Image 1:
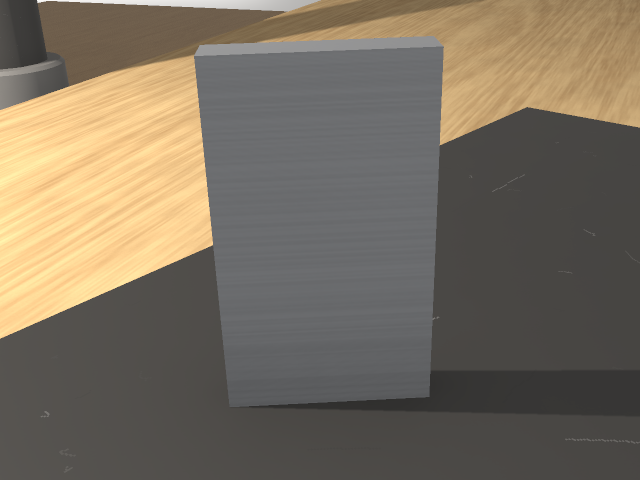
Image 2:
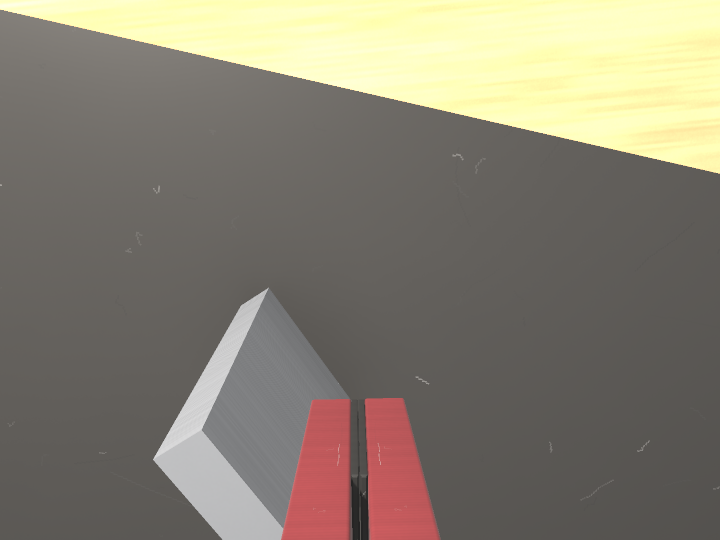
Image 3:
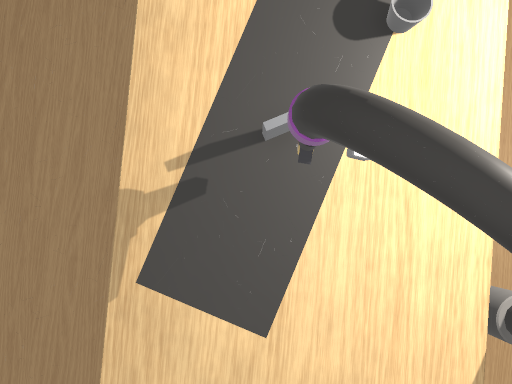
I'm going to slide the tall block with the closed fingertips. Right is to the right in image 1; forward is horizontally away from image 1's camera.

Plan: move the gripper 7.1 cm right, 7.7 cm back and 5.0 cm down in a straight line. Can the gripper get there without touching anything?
No
